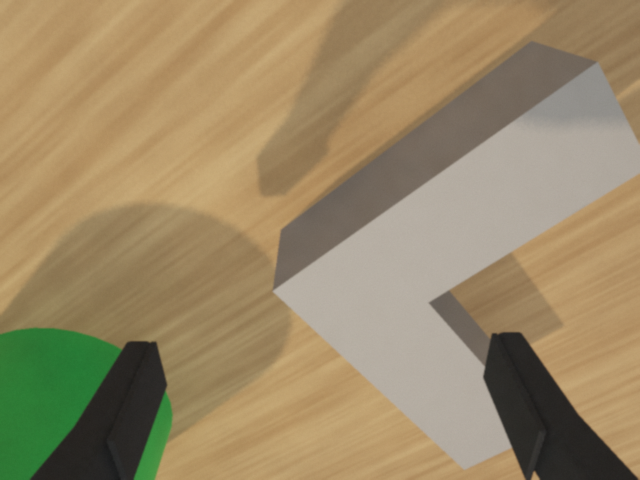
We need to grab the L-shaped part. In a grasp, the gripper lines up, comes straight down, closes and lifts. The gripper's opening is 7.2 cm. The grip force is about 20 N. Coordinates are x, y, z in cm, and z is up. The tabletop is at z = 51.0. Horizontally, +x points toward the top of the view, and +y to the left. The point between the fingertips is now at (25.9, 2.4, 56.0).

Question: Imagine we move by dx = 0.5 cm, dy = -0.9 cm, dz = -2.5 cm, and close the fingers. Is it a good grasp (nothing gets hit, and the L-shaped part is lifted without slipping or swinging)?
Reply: Yes.
